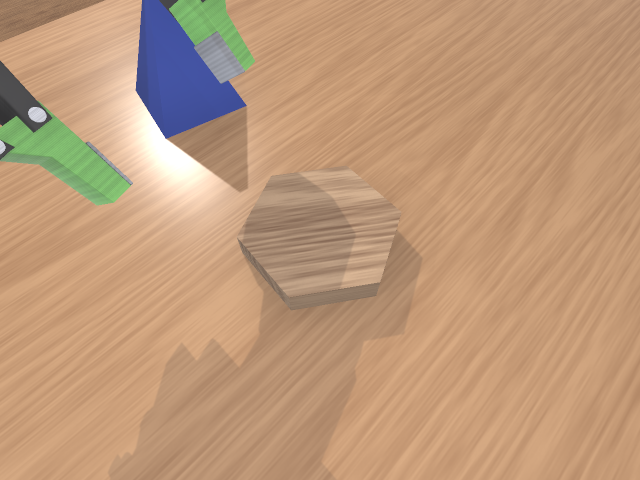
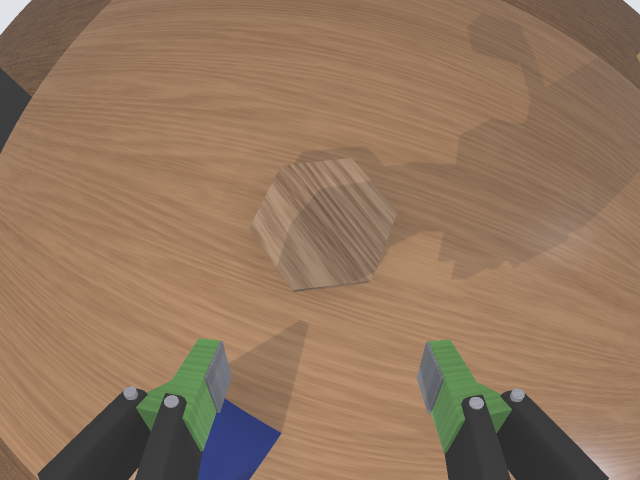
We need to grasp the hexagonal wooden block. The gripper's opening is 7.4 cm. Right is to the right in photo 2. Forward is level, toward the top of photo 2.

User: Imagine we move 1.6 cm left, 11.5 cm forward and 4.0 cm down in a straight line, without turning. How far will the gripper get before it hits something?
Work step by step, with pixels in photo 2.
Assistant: Path of the gripper's tip: (324, 364) to (296, 144)
Height above the table: 4.6 cm to 0.6 cm
After 8.2 cm, a finger hits the hexagonal wooden block at (378, 215).
Answer: About 8.2 cm
